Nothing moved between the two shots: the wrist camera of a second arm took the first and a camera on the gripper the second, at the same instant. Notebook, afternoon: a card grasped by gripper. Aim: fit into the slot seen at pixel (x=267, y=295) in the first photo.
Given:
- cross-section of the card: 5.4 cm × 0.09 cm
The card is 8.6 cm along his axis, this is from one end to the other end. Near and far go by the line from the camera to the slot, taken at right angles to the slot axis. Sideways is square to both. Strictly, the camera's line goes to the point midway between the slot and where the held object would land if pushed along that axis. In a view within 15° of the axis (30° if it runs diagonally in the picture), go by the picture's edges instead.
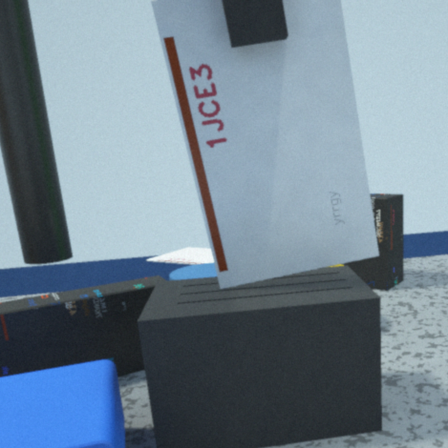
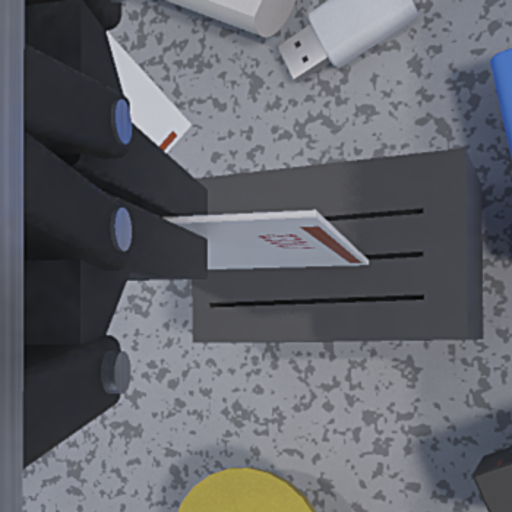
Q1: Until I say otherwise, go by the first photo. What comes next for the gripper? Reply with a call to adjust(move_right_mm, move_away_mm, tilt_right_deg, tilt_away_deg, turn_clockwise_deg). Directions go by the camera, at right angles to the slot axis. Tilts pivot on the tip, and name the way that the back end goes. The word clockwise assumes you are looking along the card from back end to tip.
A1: adjust(-11.1, -12.1, 8, -1, -1)
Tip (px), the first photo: (301, 272)
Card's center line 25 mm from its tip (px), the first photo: (286, 197)
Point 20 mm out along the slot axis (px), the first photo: (263, 231)
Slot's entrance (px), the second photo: (309, 220)
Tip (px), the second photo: (258, 266)
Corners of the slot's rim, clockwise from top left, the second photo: (212, 225), (418, 208), (418, 214), (212, 230)
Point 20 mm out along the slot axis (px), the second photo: (284, 207)
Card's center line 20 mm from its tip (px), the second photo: (238, 259)
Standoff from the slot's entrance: 0.36 cm
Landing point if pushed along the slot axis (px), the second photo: (263, 267)
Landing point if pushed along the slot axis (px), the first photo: (301, 282)
